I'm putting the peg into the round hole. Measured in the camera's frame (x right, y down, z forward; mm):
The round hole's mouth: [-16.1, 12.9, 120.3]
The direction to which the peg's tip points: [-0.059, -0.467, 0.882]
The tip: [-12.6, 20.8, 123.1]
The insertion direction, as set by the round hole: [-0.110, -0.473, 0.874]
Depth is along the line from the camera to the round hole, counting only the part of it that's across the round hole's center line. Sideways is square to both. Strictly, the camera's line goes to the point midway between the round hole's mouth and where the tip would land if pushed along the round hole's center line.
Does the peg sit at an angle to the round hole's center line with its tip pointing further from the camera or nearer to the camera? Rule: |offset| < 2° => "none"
none
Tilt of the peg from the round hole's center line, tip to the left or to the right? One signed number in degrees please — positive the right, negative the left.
+3
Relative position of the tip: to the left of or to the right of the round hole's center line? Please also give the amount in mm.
3.7 mm right
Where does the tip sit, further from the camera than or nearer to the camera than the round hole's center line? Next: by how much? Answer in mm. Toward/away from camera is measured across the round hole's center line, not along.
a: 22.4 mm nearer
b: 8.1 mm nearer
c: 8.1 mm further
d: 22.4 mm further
c
